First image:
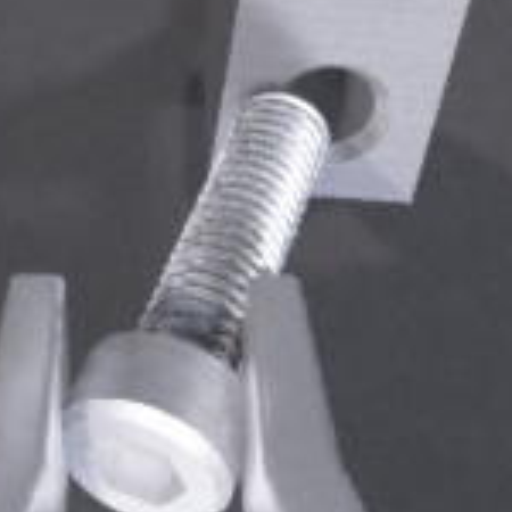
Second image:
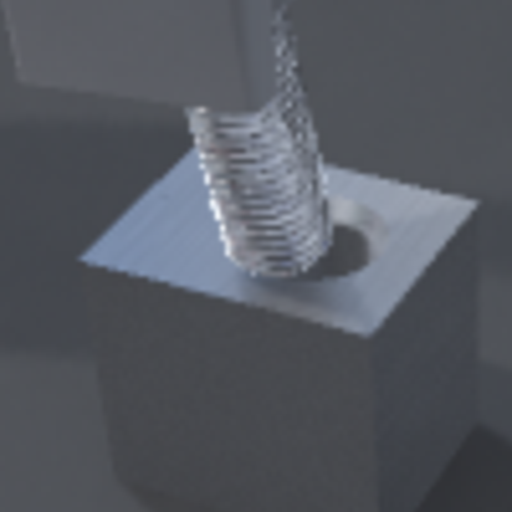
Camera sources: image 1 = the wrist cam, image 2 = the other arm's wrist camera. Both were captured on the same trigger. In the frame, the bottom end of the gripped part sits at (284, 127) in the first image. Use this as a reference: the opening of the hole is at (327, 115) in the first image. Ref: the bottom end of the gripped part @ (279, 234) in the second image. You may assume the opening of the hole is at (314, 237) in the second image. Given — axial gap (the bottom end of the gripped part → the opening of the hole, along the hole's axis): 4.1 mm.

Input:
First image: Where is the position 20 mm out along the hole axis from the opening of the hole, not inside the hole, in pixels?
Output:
(344, 224)
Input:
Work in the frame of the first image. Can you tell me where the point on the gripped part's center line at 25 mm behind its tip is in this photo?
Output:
(223, 270)
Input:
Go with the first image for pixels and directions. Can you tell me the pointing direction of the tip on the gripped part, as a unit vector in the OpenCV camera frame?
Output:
[0.33, -0.61, 0.72]
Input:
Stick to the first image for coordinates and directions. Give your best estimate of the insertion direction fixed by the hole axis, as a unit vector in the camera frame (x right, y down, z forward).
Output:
[-0.01, -0.60, 0.80]
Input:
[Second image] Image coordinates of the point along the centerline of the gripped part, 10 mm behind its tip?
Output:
(265, 178)
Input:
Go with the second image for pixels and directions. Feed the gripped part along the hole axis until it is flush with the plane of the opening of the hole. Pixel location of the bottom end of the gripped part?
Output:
(282, 264)
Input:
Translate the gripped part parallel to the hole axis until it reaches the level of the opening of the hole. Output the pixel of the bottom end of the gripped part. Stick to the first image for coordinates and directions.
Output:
(282, 107)
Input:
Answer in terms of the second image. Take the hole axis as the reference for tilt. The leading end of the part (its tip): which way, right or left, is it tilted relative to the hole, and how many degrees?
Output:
Right, 6°
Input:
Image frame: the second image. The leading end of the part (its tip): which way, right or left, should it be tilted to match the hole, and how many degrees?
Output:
Left, 6°
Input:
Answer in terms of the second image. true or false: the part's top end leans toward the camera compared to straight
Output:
true
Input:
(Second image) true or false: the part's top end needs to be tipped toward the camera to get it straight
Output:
false
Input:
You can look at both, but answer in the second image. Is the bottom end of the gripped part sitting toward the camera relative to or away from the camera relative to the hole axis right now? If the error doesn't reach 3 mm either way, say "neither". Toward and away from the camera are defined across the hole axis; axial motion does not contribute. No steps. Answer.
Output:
toward
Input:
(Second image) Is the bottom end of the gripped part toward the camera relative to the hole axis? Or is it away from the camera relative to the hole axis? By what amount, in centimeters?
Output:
0.48 cm toward
